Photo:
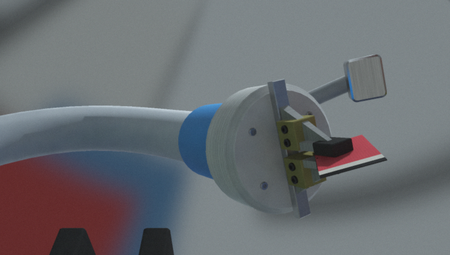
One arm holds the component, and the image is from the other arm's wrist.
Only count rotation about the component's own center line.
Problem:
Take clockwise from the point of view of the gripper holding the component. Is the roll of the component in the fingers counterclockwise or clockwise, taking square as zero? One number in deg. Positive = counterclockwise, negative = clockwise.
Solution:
-7
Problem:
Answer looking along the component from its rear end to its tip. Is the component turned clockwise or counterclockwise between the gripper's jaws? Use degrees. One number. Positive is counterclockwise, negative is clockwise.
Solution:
-7
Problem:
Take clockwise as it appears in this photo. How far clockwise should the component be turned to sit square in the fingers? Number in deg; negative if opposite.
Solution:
7
